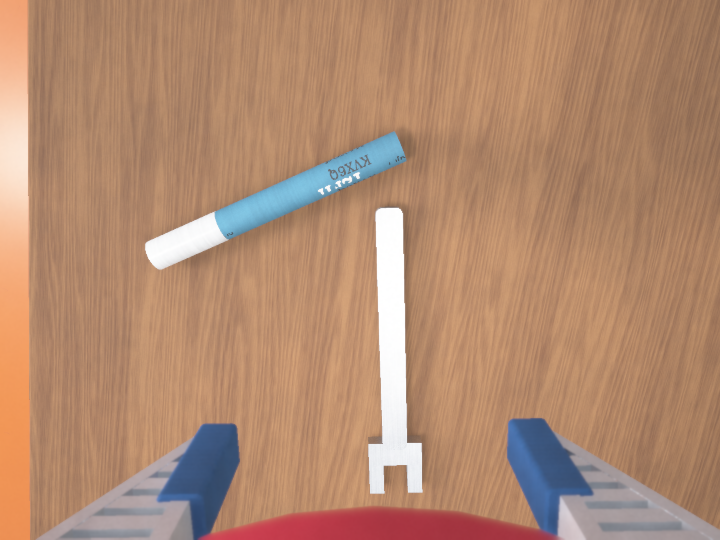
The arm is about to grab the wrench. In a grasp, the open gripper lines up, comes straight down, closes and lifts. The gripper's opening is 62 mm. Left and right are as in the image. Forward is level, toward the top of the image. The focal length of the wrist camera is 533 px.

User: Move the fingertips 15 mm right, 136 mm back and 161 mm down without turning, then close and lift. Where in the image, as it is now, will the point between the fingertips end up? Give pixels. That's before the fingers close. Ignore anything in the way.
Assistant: (393, 507)

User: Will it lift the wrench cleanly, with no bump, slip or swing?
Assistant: No.

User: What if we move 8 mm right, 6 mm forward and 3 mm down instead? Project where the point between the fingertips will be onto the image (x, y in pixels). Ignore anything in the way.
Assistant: (407, 411)

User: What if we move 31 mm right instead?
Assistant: (505, 442)

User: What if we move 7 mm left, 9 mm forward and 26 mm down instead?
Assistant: (345, 362)

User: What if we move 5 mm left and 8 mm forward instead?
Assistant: (352, 411)
